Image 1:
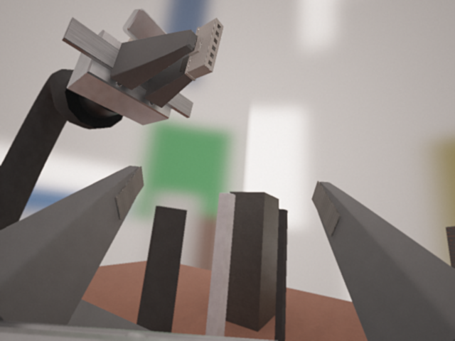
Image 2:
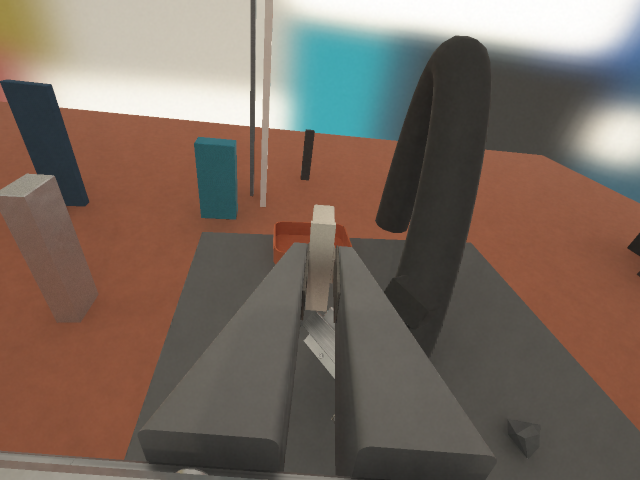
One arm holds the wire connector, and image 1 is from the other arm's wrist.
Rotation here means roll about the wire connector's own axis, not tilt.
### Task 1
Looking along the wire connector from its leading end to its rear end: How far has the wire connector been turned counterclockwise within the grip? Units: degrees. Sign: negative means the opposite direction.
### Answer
0
